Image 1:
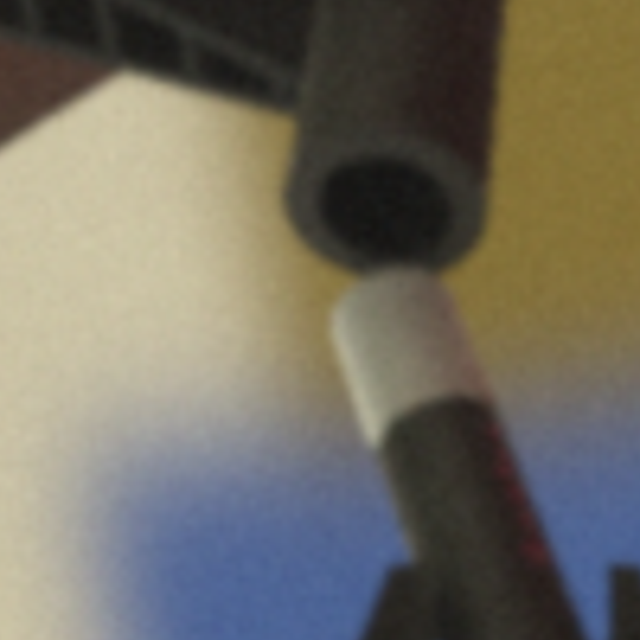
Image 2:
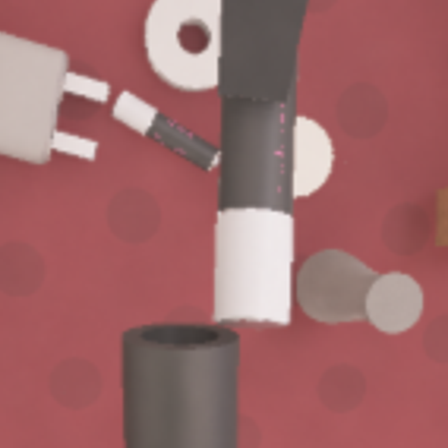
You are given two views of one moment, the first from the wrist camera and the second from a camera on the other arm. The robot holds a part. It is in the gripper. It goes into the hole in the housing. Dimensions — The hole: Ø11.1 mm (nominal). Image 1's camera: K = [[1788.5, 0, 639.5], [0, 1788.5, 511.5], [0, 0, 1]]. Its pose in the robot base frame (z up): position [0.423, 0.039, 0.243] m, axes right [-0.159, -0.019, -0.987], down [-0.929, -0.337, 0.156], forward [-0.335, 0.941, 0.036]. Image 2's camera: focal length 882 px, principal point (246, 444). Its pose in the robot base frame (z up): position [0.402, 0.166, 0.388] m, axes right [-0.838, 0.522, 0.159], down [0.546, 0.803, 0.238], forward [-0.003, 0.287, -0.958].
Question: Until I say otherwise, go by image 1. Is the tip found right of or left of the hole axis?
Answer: right

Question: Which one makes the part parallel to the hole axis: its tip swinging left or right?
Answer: right

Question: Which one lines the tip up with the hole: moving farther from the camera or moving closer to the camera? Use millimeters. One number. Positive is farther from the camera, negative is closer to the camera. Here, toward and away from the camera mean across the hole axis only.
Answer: -9.7

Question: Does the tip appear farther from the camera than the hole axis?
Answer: yes

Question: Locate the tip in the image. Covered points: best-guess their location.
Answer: (391, 310)

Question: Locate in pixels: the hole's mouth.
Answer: (385, 209)

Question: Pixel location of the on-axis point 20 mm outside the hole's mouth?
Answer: (359, 395)

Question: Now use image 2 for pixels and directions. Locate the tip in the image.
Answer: (251, 324)

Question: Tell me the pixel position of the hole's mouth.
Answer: (180, 335)

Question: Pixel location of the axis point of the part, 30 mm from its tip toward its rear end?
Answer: (258, 108)

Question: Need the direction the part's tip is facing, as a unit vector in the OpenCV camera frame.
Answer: [-0.03, 1.00, 0.00]

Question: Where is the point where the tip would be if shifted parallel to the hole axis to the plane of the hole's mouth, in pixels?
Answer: (250, 336)

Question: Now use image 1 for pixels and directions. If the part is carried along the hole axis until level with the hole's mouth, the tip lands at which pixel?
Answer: (393, 295)
